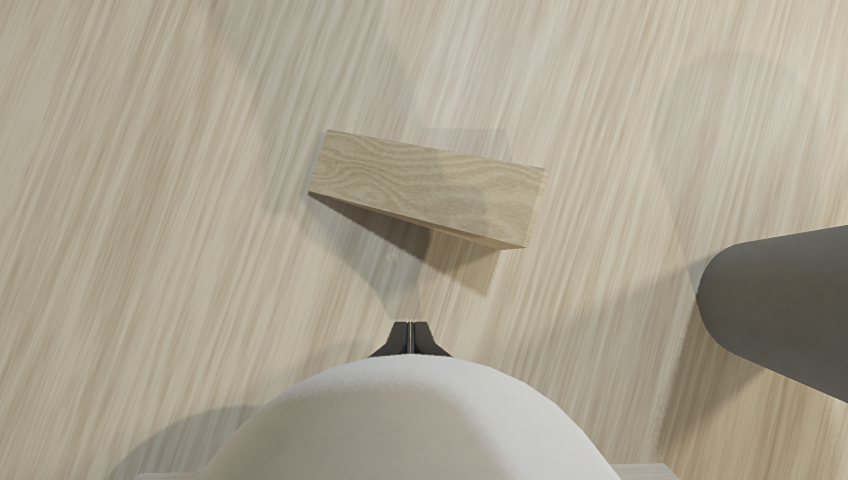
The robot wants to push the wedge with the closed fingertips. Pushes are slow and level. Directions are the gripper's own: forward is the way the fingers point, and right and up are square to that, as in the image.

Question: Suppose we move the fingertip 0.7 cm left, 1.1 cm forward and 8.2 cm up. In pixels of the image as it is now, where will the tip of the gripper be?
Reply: (396, 151)

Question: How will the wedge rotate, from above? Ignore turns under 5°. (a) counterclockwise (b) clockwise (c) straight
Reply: b

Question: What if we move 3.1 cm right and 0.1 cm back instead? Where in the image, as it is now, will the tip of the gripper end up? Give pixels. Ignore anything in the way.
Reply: (480, 336)
